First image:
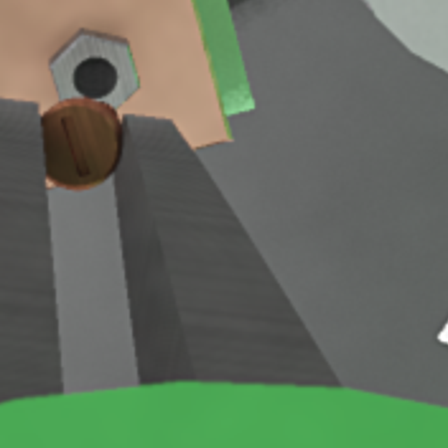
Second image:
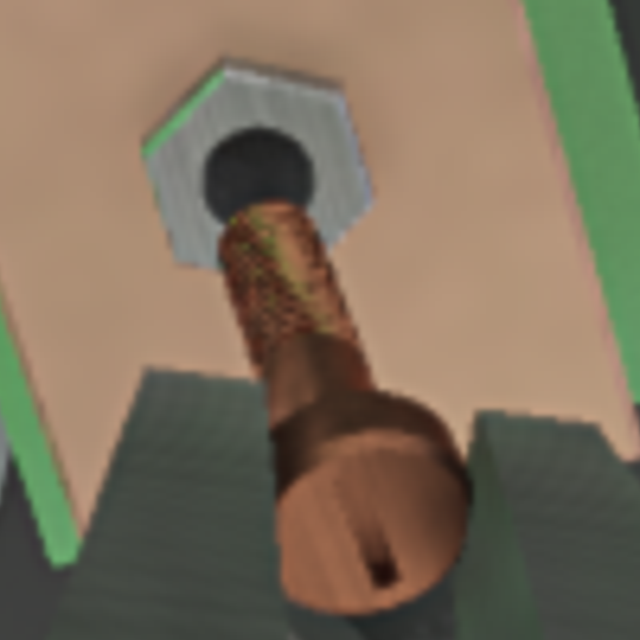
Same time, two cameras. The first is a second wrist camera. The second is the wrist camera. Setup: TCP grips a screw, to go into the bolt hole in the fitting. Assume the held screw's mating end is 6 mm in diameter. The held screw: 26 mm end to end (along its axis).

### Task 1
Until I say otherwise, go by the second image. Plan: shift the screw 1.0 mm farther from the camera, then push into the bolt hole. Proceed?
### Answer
No. Tilt the screw's back end 9° left and 16° closer to the camera, pivoting on its leading end. Then make that move, and guide it straight in.
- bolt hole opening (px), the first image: [95, 78]
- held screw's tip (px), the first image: [99, 121]
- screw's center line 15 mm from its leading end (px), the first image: [86, 134]
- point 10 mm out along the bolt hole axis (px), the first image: [98, 102]
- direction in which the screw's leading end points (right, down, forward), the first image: [0.18, -0.11, 0.98]
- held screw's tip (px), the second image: [267, 244]
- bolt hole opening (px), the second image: [258, 181]
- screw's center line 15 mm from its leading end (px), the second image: [323, 403]
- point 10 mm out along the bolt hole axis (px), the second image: [261, 234]
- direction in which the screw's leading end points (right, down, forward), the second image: [-0.18, -0.58, 0.79]
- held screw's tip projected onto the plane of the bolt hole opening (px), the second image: [262, 166]
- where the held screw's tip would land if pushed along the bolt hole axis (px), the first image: [93, 84]
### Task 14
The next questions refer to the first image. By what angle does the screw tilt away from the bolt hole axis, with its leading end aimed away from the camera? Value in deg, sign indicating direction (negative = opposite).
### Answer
17
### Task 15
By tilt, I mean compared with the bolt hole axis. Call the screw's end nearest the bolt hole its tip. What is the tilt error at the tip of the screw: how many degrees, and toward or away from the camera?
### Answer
17° away from the camera
